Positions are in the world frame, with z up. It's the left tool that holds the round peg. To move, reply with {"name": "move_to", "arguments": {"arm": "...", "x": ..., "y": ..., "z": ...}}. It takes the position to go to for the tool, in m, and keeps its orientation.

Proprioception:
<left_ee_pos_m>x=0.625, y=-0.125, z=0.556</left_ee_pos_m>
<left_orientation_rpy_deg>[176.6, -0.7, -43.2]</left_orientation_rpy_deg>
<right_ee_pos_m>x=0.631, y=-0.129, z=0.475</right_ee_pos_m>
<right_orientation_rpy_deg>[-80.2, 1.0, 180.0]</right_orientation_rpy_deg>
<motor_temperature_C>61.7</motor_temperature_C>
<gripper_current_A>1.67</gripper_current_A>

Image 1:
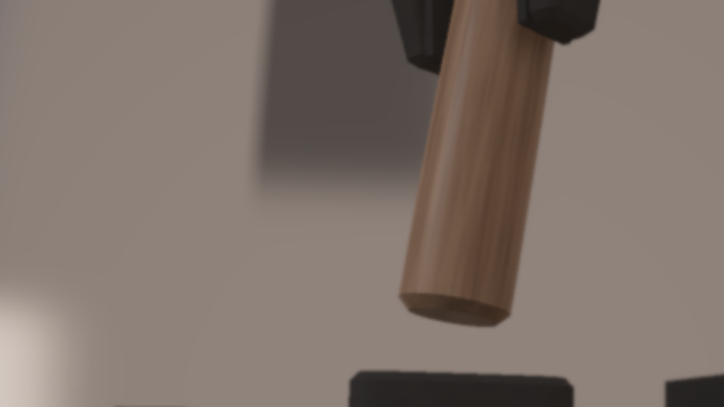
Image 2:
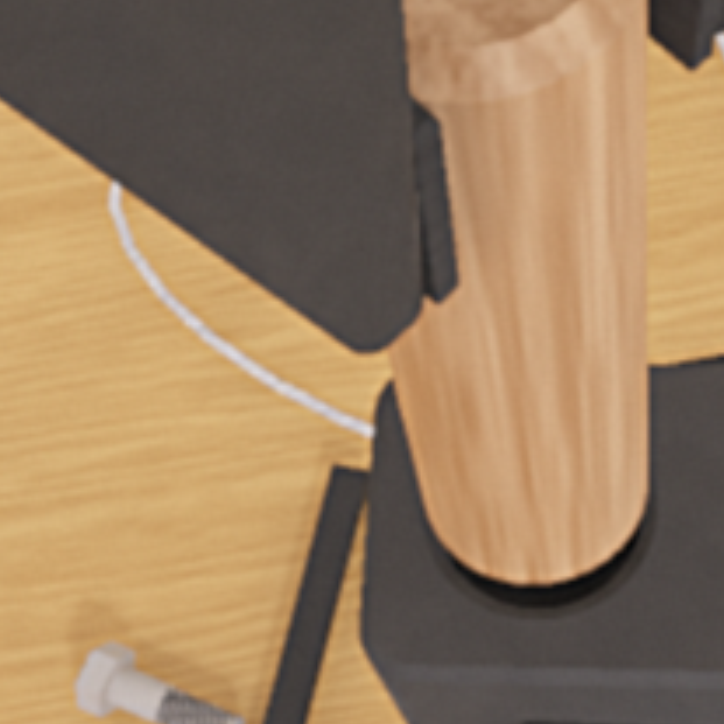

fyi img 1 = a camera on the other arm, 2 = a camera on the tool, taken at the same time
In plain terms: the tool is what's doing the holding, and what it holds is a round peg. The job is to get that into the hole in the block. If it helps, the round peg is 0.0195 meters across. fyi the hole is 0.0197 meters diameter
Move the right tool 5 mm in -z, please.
{"name": "move_to", "arguments": {"arm": "right", "x": 0.631, "y": -0.129, "z": 0.470}}
